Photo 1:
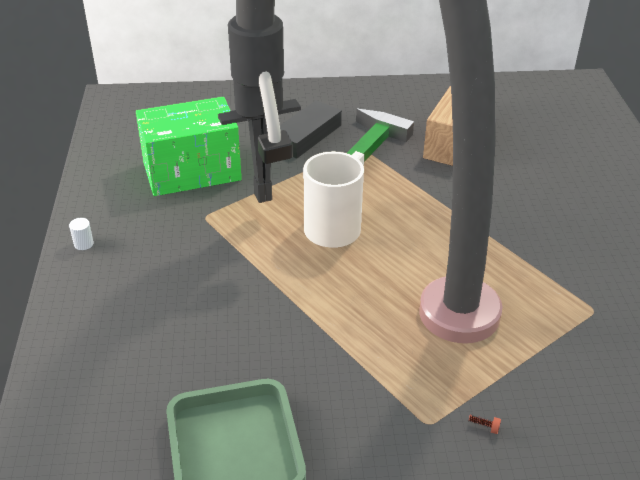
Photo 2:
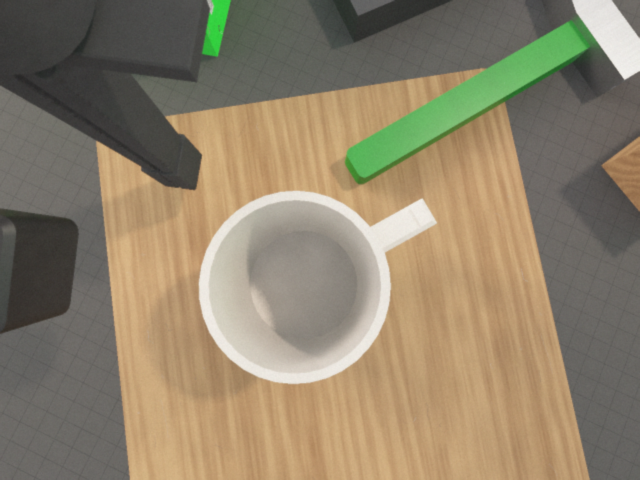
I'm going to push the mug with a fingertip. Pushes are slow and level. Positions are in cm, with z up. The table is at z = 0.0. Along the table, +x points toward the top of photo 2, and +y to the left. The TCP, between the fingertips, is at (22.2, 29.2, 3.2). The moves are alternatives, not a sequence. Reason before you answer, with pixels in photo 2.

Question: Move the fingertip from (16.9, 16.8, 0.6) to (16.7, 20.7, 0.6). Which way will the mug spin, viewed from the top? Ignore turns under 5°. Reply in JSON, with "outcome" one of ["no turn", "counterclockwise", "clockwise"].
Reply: Center of mass: (312, 278)
Path: (401, 268) to (337, 273)
Looking along the push, its line passes 0.2 cm right of the center of mass.
That leaves almost no lever to turn it.
Answer: {"outcome": "no turn"}

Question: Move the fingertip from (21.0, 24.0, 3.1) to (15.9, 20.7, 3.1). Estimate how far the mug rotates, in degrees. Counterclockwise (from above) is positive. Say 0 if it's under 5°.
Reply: Center of mass: (312, 278)
Path: (278, 191) to (338, 285)
Looking along the push, its line passes 1.0 cm left of the center of mass.
Pushing on the left turns it clockwise.
Answer: -31

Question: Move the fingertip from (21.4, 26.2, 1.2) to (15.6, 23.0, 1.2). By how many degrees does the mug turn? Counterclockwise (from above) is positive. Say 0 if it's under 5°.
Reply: Center of mass: (312, 278)
Path: (244, 192) to (298, 290)
Looking along the push, its line passes 1.1 cm right of the center of mass.
Pushing on the right turns it counterclockwise.
Answer: 27

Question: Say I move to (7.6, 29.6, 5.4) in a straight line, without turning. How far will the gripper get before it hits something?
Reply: Path of the gripper's tip: (183, 170) to (144, 473)
Height above the table: 3.2 cm to 5.4 cm
Nothing is in the way.
Answer: All the way
